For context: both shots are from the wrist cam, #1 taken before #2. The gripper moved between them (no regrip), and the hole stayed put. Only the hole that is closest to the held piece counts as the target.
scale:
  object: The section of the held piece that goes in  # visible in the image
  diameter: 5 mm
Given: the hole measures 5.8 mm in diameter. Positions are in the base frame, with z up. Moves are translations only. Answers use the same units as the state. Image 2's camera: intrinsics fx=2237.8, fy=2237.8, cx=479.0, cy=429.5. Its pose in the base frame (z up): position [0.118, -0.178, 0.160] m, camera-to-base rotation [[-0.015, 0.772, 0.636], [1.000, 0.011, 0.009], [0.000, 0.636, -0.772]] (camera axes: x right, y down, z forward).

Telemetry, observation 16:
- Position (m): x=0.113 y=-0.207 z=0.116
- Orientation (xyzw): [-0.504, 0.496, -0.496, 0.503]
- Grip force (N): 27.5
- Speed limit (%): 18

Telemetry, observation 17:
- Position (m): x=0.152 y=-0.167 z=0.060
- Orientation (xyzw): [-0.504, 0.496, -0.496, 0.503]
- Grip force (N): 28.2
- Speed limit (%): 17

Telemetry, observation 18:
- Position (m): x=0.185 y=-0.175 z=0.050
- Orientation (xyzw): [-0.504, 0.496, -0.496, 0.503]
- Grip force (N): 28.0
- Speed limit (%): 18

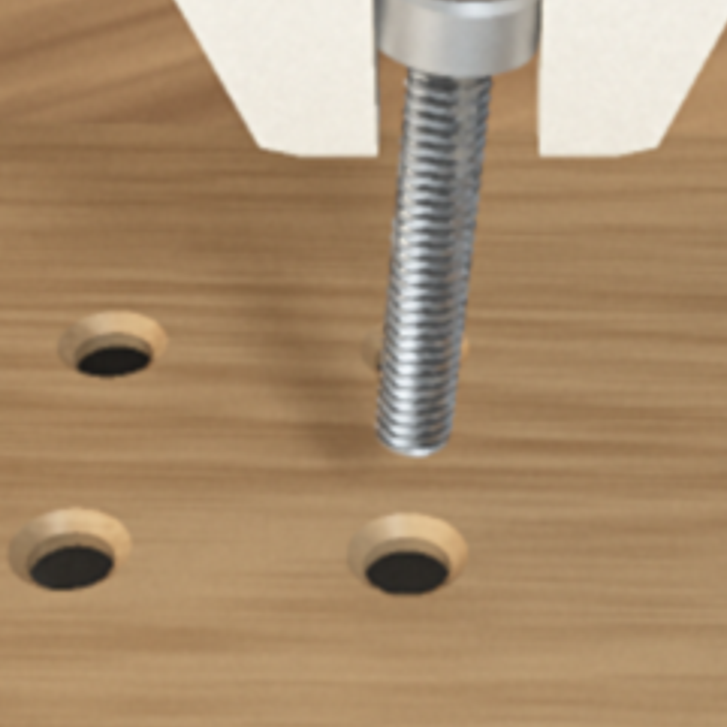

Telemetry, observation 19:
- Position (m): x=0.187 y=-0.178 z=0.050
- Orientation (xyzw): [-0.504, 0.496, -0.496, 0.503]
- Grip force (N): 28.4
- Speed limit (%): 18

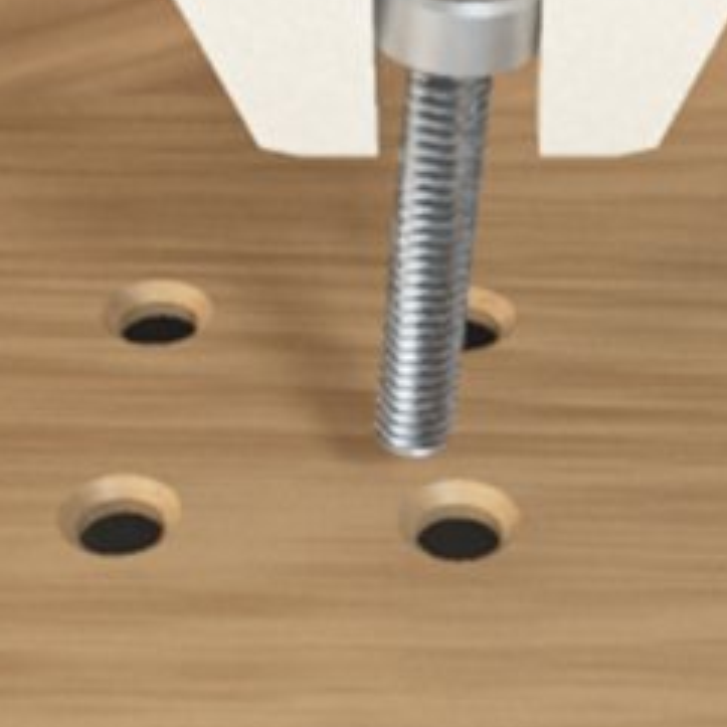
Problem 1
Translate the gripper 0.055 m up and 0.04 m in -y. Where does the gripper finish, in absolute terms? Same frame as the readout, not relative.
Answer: x=0.187 y=-0.218 z=0.105
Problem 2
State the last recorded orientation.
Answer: [-0.504, 0.496, -0.496, 0.503]
